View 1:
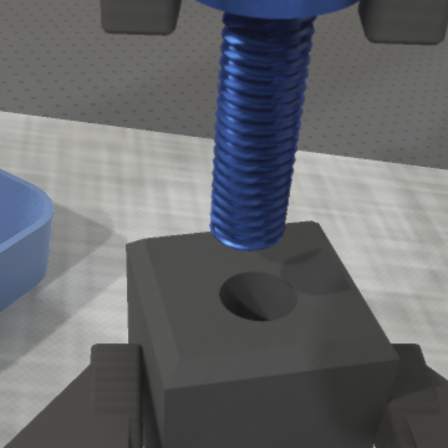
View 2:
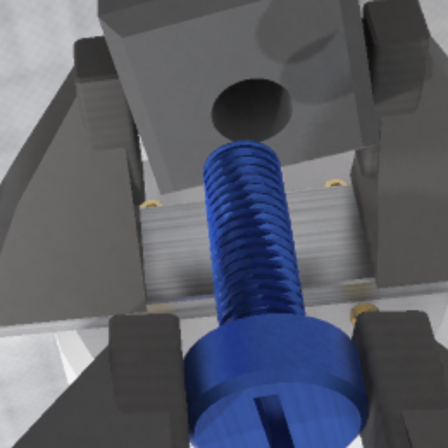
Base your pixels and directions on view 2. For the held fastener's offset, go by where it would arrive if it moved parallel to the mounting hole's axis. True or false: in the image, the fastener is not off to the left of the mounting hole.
False

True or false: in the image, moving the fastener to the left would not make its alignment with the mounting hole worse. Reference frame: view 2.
False

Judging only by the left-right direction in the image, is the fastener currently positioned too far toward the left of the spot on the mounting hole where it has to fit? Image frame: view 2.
Yes

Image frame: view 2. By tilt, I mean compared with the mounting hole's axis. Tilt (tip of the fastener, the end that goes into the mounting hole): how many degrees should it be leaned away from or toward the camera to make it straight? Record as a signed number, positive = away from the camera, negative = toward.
2°

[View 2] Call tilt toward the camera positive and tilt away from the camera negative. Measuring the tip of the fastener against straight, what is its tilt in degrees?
+2°
